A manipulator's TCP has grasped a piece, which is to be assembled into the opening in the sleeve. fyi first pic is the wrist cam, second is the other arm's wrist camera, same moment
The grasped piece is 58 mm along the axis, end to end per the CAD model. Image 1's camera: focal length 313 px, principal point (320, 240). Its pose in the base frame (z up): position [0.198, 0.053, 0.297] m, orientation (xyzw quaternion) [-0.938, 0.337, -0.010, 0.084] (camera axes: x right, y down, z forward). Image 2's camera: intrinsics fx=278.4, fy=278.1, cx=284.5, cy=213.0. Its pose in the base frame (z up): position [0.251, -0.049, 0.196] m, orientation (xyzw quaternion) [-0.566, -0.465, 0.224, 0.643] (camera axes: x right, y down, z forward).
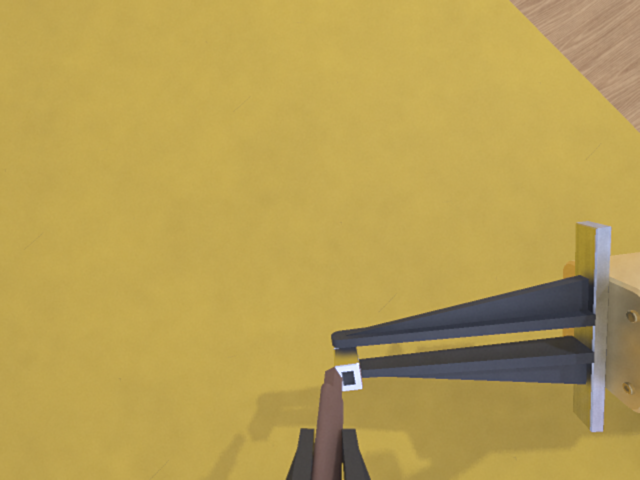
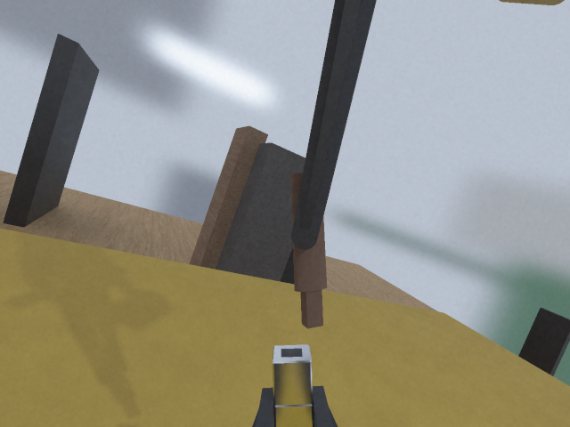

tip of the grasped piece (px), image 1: (333, 374)
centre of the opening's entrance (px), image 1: (348, 378)
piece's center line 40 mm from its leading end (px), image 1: (328, 457)
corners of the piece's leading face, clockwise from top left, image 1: (325, 370), (334, 366), (342, 377), (332, 382)
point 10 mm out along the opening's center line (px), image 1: (349, 393)
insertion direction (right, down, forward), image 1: [0.03, -0.23, 0.97]
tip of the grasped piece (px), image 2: (312, 325)
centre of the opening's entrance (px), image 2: (291, 352)
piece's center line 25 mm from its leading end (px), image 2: (309, 259)
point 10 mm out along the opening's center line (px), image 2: (290, 325)
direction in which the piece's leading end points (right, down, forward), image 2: [0.04, 1.00, -0.04]
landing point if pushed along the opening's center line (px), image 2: (313, 344)
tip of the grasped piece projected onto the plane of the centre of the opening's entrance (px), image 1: (333, 364)
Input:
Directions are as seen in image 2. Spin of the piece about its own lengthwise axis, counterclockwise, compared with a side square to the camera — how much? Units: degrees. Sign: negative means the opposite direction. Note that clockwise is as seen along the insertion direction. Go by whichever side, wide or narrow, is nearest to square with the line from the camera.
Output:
27
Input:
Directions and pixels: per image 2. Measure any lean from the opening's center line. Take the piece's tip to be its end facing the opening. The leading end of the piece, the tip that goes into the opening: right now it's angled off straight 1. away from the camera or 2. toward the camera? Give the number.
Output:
2
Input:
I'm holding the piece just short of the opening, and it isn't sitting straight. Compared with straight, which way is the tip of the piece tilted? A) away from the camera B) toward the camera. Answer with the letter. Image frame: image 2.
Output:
B
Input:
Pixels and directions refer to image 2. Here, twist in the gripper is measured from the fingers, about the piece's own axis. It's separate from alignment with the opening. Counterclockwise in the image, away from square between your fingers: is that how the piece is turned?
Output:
Yes
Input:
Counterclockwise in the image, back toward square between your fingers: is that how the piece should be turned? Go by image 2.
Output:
No
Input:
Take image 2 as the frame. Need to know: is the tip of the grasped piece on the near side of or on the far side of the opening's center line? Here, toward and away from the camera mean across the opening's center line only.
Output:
far side
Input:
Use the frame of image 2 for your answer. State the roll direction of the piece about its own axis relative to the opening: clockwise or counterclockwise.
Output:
counterclockwise
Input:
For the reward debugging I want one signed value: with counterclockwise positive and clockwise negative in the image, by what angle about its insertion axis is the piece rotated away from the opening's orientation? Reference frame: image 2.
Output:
22°
